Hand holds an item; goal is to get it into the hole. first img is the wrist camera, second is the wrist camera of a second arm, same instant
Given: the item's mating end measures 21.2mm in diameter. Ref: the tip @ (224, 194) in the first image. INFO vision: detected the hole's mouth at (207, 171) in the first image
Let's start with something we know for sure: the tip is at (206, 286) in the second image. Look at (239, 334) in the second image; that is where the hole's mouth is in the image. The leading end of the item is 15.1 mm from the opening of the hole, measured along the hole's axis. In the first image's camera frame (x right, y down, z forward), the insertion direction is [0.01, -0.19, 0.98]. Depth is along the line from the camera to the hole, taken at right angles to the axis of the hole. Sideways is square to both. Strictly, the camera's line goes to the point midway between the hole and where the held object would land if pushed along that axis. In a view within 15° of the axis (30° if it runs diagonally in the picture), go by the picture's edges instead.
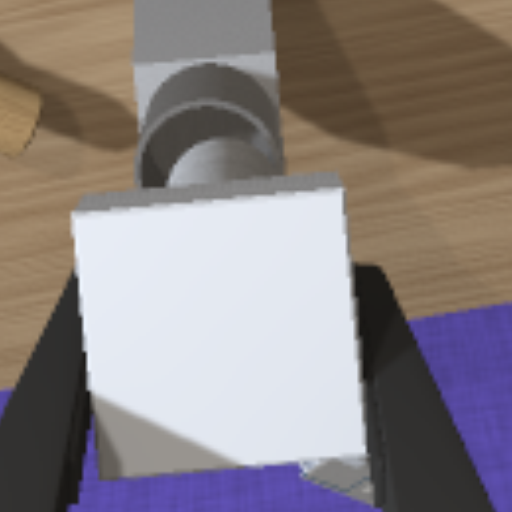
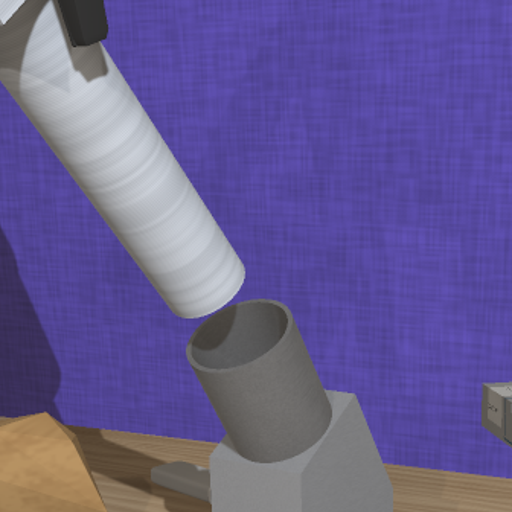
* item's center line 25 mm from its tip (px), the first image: (223, 219)
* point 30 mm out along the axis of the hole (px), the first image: (203, 222)
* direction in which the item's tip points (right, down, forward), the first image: [0.00, -0.04, 1.00]
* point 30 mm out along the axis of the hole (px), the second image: (192, 237)
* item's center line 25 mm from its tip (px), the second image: (154, 211)
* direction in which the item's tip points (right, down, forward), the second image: [0.35, 0.58, 0.74]
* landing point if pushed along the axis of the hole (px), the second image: (229, 332)
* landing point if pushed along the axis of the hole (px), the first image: (224, 170)
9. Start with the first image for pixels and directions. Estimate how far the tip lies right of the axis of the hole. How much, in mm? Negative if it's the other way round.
3
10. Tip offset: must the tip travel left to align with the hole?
yes
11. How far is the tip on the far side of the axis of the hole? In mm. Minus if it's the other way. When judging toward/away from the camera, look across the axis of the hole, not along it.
0
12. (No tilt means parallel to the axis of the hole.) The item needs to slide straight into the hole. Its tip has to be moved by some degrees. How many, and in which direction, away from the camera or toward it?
9 degrees, toward the camera.
